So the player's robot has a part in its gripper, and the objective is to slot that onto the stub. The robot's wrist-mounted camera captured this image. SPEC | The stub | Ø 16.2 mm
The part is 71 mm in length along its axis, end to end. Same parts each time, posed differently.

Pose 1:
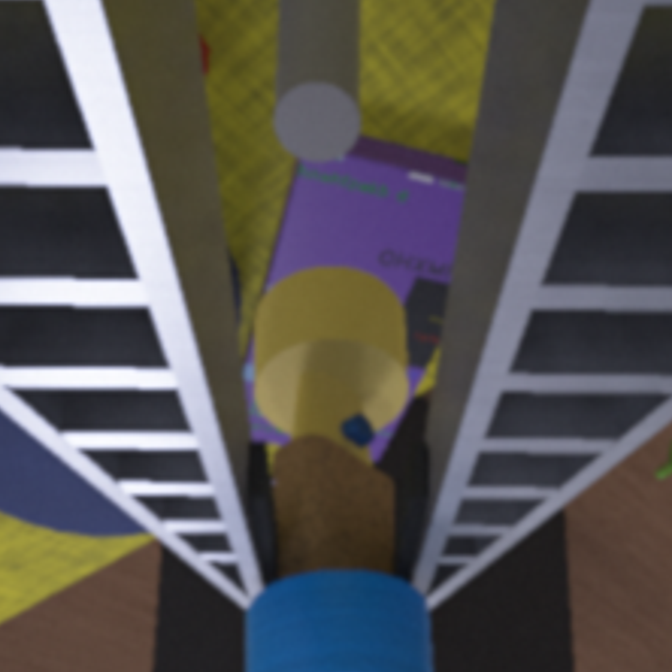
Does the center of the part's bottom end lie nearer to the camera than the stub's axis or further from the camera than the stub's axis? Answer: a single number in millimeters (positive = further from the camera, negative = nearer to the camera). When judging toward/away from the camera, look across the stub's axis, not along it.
-3.1

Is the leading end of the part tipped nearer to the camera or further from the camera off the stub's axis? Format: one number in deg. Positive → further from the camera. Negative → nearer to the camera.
1.2

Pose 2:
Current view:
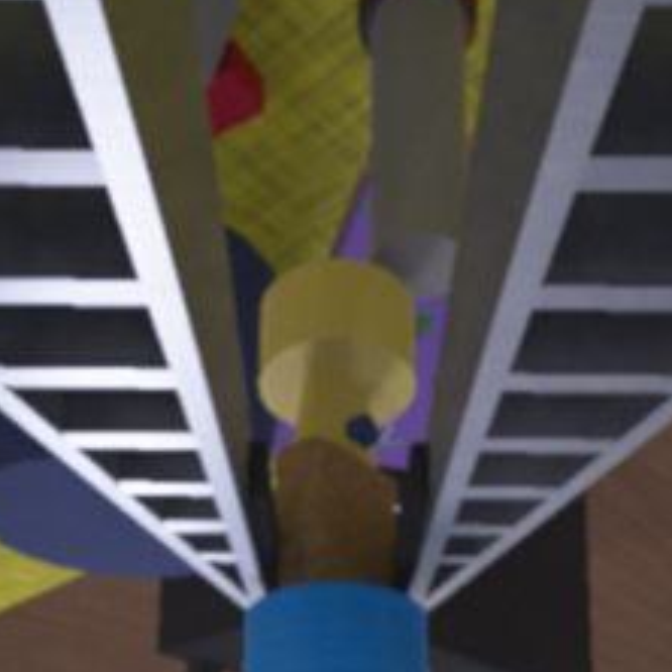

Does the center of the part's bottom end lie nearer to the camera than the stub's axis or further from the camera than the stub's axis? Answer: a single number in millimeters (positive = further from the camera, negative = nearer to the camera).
3.0

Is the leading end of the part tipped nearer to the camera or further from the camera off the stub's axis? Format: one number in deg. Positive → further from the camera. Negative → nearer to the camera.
3.4

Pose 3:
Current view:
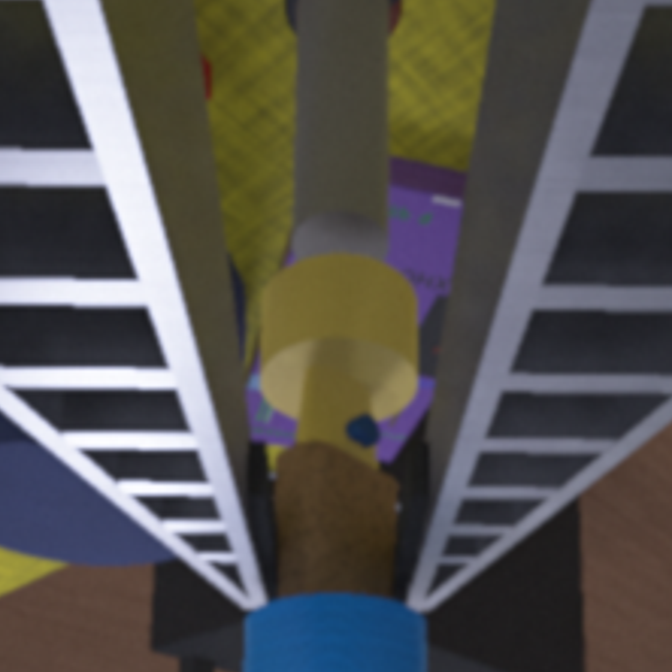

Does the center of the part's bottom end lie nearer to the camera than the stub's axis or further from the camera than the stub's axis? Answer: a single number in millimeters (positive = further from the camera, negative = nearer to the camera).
0.0

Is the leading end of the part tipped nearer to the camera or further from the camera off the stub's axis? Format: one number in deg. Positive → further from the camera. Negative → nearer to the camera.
0.0

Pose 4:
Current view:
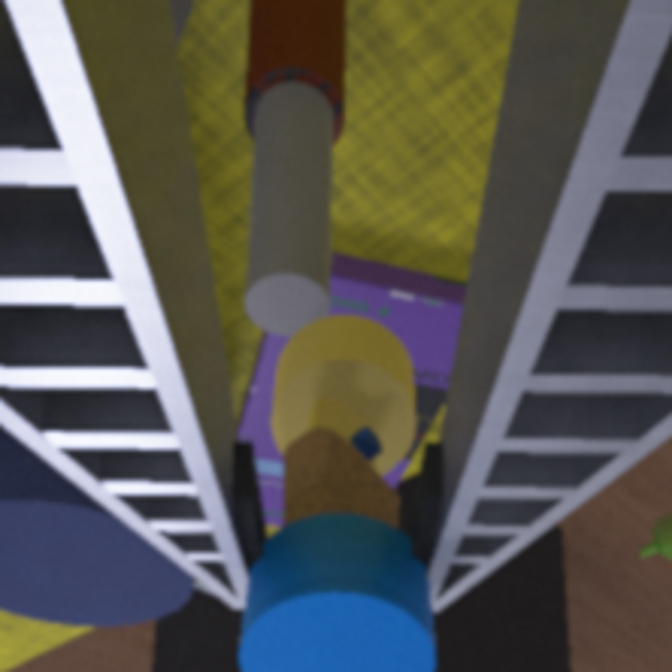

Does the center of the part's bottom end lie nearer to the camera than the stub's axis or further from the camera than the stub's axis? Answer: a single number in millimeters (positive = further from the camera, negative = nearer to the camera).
-1.6

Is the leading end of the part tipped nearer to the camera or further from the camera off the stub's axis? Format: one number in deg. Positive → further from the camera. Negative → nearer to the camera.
19.4
